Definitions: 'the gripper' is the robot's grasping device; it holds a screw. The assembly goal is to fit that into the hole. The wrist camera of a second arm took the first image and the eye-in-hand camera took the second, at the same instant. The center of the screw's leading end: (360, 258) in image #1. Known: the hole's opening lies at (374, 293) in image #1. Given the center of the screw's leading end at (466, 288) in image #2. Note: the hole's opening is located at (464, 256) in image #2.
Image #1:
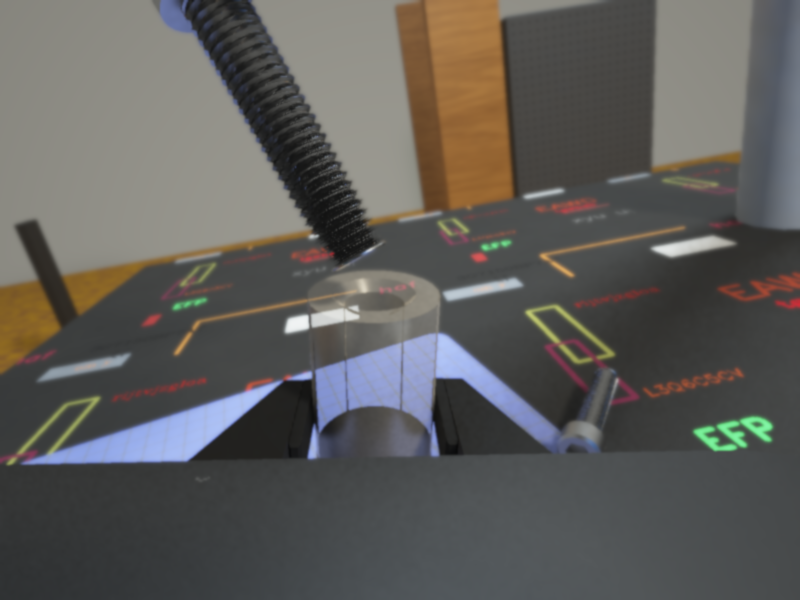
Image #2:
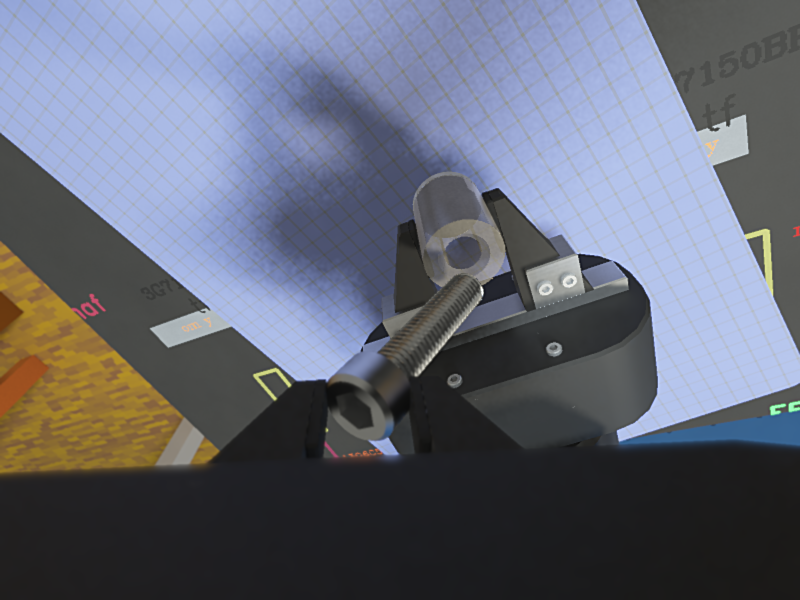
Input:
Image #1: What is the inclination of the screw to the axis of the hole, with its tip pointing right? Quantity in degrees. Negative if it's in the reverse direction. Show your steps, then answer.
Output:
Tip at (360, 258)
30 mm back along its center line: (260, 83)
If it were straight, that would be at (357, 43)
The difference has a component of 105.2 px left
At about 7.18 px/mm, that's 105.2 / 7.18 = 14.7 mm
Its rear end leans asin(14.7 / 30) = 29° that way, so its tip points right
So: 29
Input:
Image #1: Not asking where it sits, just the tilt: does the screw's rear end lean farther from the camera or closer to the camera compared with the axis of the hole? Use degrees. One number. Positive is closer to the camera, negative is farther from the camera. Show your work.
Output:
If it were straight, the screw would be seen about 71° from end-on
It's seen about 90° from end-on
Its rear end leans 90 - 71 = 19° farther from the camera, so its tip points closer to the camera
So: -19
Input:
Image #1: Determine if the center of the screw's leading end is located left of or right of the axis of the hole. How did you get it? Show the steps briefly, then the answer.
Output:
Tip at (360, 258), hole at (374, 293)
Gap along the axis ≈ 8.0 mm
Pushed straight in, it lands at (360, 304)
Its miss has a component of 13.5 px left
Scale that way ≈ 5.98 px/mm
Offset = 13.5 / 5.98 = 2.3 mm
So: left
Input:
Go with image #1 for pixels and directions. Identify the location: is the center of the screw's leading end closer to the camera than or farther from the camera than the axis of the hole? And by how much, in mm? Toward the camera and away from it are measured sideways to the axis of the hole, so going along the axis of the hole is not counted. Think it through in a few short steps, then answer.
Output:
Image #1: tip at (360, 258), hole at (374, 293)
Image #2: tip at (466, 288), hole at (464, 256)
Let g be the gap along the axis, d the offset away from image #1's camera, and s the offset to the right in image #1
s ≈ -2.3 mm
In image #1 it looks 5.4 mm out along the axis: 0.92 g + 0.39 d + 0.01 s = 5.4
In image #2 it looks 8.4 mm out along the axis: 0.54 g - 0.84 d - 0.03 s = 8.4
Solving: g = 7.9 mm, d = -4.8 mm
So: 4.8 mm closer
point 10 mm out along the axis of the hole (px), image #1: (374, 237)
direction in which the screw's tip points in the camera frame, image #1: [0.49, 0.87, 0.10]
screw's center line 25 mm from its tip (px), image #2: (423, 336)
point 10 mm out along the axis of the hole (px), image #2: (470, 276)
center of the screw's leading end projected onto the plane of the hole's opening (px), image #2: (461, 272)
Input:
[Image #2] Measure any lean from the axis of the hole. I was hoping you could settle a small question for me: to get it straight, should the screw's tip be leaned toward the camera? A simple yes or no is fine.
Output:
Yes
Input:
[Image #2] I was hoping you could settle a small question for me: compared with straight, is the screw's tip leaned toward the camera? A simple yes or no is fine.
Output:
No
